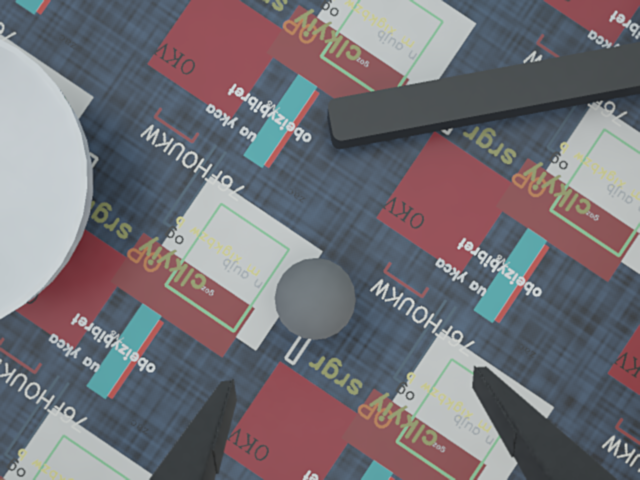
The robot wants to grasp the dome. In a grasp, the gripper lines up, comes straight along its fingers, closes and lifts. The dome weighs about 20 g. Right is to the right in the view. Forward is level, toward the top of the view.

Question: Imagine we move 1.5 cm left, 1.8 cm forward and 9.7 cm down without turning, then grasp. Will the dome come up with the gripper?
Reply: Yes
